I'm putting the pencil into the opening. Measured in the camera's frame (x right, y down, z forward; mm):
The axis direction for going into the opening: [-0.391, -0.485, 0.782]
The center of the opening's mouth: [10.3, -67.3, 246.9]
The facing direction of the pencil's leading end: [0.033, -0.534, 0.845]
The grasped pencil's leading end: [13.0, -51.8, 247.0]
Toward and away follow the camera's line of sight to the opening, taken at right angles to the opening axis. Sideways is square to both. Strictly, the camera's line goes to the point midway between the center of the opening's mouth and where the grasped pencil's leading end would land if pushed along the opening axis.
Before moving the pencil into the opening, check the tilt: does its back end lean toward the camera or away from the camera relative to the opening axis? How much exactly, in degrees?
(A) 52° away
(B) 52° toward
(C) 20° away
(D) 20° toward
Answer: D

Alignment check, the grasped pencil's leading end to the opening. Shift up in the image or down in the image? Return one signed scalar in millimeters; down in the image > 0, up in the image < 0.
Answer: -11

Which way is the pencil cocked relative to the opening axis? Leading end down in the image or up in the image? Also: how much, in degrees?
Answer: up, 15°

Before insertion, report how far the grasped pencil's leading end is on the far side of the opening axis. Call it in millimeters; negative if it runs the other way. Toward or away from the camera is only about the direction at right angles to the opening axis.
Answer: +7
